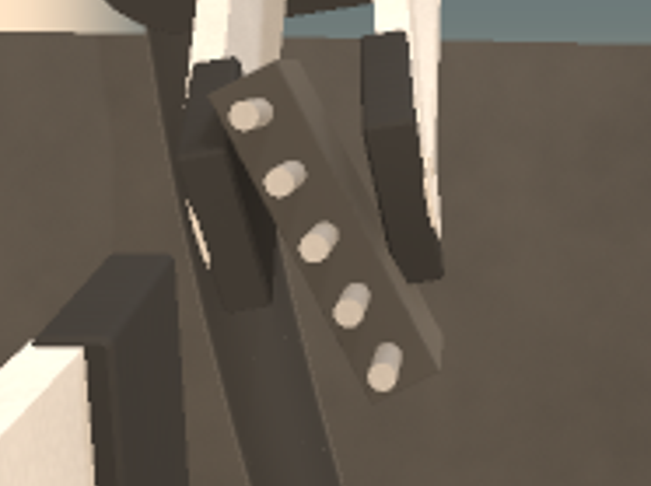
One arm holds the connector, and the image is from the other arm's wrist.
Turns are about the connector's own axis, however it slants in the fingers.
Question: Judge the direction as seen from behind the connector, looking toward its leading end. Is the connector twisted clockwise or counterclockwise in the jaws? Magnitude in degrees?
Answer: clockwise, 18°

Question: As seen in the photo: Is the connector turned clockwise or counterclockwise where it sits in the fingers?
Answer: counterclockwise

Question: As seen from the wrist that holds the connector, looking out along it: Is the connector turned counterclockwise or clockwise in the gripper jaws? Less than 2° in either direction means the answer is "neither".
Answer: clockwise
